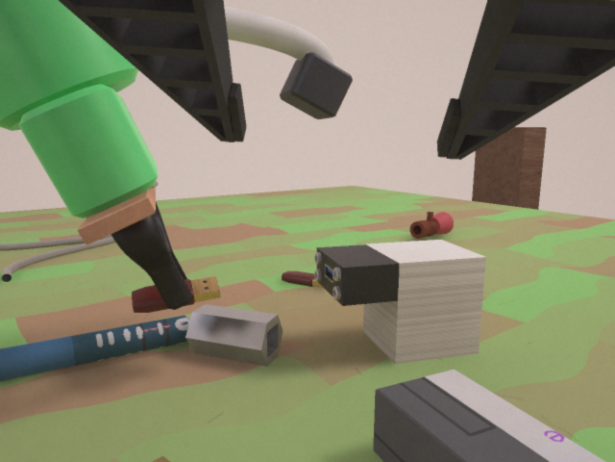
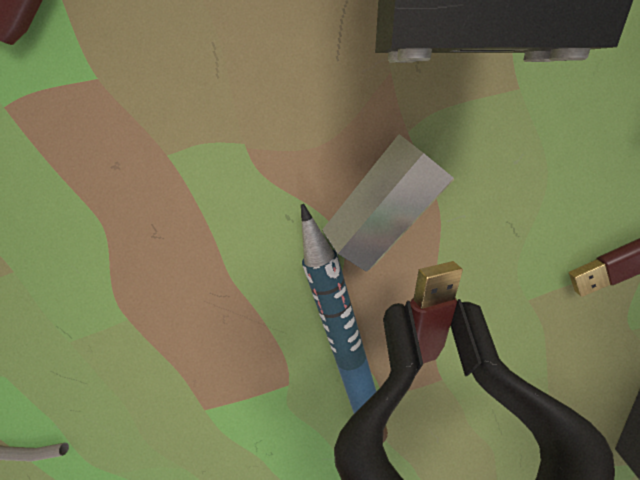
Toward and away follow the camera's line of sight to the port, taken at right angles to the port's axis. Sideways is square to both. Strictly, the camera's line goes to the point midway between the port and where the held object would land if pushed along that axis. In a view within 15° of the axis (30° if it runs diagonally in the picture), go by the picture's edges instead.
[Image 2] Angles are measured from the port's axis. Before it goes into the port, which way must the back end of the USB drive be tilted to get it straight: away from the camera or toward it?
The back end must be tilted 6° toward the camera.

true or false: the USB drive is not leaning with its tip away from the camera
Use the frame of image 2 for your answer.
true

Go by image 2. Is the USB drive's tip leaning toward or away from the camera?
It's leaning toward the camera.

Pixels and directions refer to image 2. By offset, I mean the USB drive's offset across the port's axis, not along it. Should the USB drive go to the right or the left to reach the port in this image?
The right

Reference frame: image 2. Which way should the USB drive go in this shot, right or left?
It should go right.

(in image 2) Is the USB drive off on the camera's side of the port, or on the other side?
the other side
